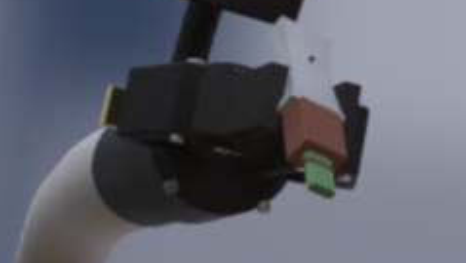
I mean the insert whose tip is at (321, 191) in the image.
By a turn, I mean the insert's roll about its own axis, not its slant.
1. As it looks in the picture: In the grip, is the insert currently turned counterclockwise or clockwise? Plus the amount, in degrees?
clockwise, 13°
